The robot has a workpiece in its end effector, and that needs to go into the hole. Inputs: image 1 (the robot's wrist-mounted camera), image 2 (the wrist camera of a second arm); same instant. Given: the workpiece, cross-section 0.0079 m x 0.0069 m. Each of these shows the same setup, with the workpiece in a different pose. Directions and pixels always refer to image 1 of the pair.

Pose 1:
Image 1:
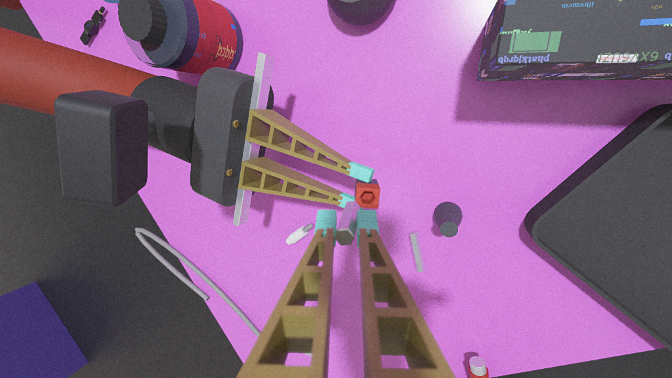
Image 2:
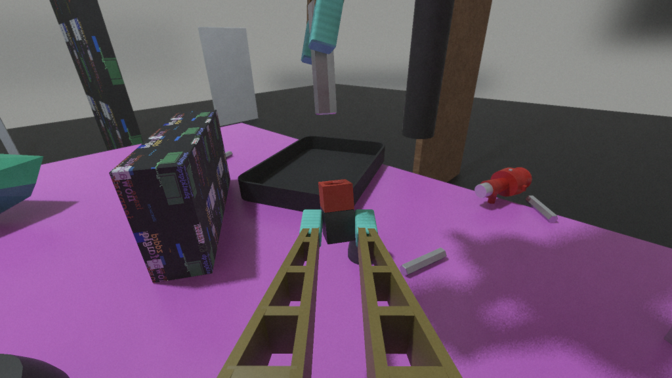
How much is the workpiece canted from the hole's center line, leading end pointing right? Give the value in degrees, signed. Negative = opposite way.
5

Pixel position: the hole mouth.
(367, 198)

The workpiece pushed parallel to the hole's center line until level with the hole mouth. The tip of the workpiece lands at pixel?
(351, 192)

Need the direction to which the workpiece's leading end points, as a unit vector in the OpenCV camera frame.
[0.14, -0.28, 0.95]

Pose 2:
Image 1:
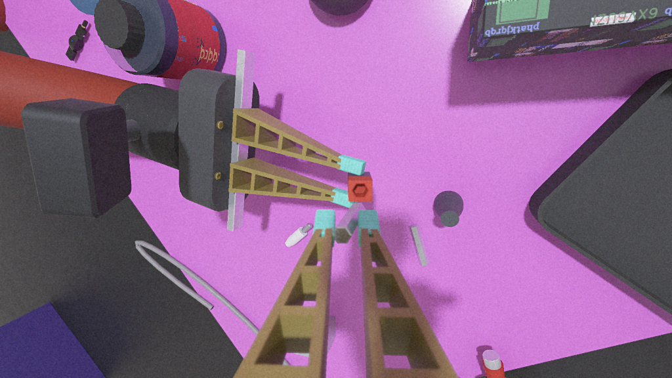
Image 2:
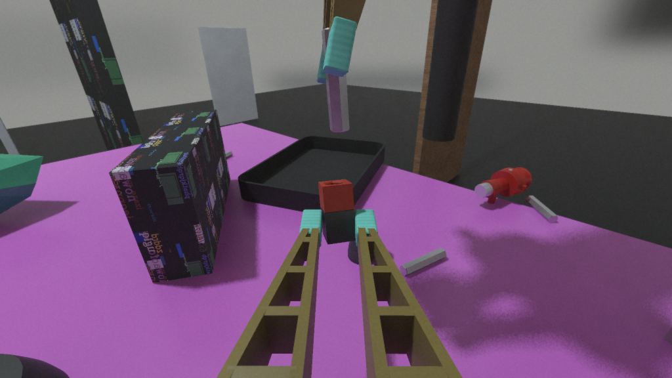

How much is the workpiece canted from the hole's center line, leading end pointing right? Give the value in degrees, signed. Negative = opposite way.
12

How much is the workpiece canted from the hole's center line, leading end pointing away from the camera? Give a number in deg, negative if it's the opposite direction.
4

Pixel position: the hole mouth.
(360, 191)

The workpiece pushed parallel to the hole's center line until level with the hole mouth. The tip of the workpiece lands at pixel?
(356, 196)

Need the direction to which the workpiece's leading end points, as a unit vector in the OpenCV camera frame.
[0.25, -0.23, 0.94]
